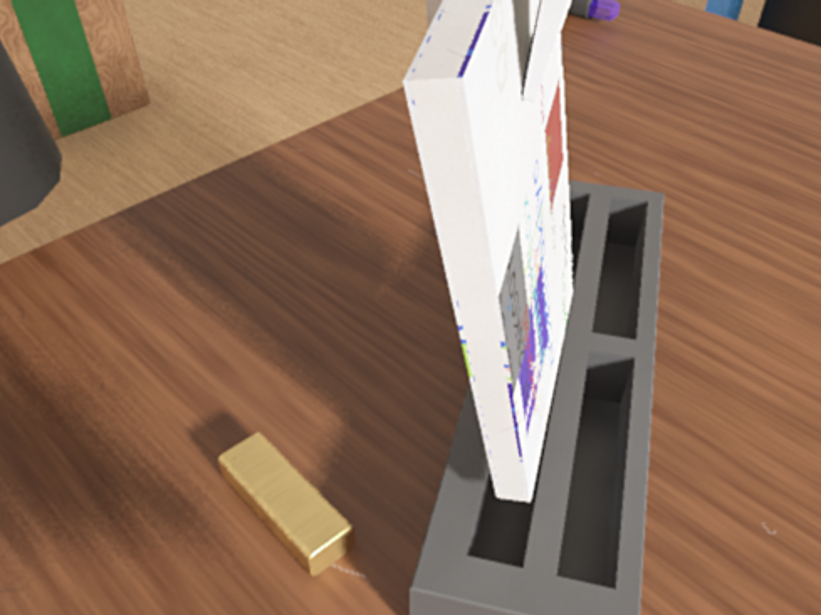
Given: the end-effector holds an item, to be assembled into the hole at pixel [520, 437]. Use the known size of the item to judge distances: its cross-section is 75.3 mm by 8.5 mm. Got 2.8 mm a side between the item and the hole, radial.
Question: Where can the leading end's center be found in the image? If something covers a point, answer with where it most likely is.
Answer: (538, 382)
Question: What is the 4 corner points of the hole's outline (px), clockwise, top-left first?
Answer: (518, 337), (563, 345), (523, 568), (466, 555)
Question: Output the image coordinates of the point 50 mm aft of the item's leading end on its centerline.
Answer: (522, 244)
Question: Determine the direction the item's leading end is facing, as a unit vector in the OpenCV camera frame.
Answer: [0.20, 0.61, 0.77]
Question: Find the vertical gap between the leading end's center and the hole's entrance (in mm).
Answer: 10 mm
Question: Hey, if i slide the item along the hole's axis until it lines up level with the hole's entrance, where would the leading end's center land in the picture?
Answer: (533, 407)
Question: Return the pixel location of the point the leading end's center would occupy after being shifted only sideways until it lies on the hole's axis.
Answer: (525, 412)
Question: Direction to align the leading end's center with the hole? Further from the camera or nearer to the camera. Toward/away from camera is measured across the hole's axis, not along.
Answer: nearer
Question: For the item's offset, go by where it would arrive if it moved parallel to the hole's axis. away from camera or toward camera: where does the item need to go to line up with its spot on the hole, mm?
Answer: toward camera, 12 mm
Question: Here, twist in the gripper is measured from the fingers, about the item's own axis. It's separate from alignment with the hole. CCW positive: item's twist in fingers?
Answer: +3°
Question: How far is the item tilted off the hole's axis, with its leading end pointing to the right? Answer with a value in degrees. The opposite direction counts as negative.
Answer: 10
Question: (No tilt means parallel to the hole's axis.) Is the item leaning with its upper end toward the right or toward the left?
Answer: Its upper end is leaning toward the left.
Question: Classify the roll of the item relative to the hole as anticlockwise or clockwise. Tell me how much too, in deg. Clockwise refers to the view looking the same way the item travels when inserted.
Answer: clockwise, 1 degree
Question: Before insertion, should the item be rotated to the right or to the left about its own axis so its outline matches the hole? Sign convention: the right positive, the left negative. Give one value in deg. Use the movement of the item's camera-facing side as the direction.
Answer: 1
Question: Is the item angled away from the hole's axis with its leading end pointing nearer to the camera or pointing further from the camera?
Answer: further
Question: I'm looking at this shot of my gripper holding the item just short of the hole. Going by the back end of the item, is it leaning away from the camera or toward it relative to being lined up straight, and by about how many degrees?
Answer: Toward the camera, 6°
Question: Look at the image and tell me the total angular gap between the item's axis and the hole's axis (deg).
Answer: 12 degrees
